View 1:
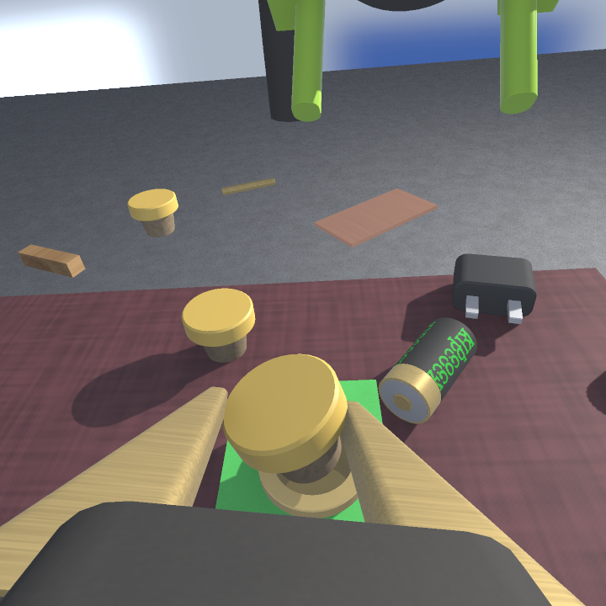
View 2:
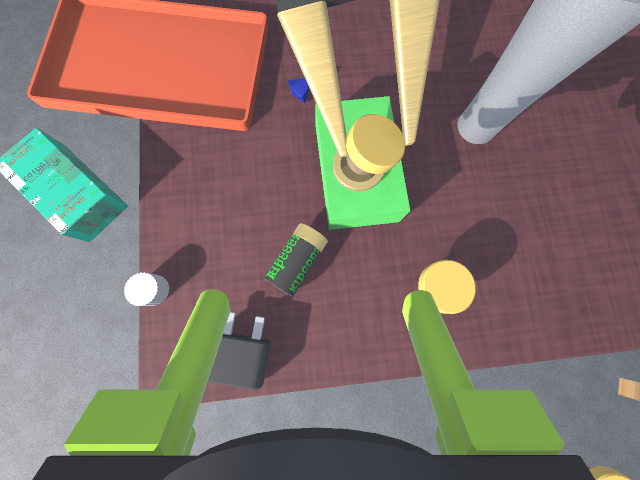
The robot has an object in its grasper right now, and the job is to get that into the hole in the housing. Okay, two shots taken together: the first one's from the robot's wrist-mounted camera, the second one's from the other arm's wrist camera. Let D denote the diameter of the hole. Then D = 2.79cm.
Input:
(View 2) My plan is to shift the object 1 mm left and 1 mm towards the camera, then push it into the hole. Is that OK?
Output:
Not yet. Tilt the object's top 14 degrees left and 6 degrees towards the camera, pivoting on its leading end. Then make that move, and push it straight in.
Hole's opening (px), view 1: (313, 456)
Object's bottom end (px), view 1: (309, 452)
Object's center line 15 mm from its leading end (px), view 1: (294, 425)
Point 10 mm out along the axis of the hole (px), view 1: (311, 439)
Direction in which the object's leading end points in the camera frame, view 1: [0.33, 0.75, 0.57]
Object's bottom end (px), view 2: (361, 160)
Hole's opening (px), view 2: (359, 164)
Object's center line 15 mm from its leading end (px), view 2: (370, 150)
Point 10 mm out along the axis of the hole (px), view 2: (361, 157)
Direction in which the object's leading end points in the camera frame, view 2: [-0.27, 0.22, 0.94]
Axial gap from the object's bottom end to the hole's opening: 4 mm
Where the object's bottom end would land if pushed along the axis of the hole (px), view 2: (360, 162)
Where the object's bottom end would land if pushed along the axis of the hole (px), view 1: (310, 458)
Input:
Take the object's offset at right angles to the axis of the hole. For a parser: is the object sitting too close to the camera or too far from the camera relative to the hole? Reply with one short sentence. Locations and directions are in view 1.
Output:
It is too close to the camera.
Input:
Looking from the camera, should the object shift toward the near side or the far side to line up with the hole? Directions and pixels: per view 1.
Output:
Far side
